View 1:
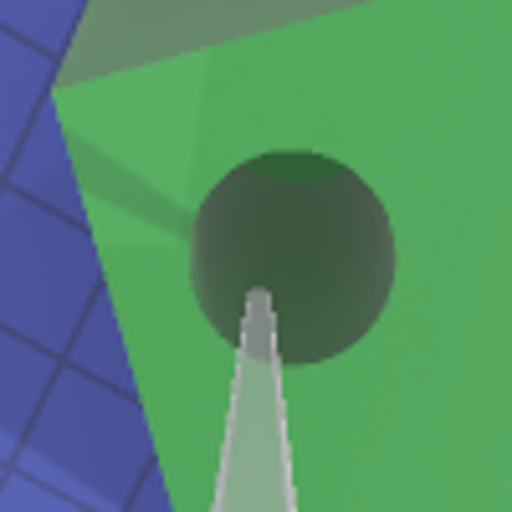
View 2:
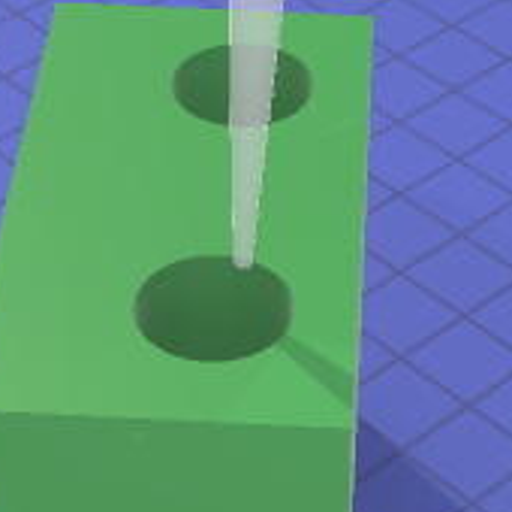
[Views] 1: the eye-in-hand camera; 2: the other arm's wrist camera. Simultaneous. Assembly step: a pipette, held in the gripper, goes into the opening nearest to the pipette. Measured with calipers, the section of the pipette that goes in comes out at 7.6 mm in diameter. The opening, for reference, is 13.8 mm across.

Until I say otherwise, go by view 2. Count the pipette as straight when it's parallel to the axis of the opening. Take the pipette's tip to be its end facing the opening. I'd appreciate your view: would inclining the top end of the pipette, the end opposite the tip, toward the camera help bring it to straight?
Yes
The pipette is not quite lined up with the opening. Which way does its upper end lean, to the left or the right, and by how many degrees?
To the right, 3°
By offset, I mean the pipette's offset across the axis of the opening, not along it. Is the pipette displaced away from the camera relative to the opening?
Yes
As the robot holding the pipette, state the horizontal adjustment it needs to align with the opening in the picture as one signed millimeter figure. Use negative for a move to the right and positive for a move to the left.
+2.4 mm
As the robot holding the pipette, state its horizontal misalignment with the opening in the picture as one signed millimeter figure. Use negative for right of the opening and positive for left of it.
-2.4 mm
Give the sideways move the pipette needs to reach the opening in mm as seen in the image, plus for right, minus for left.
-2.4 mm
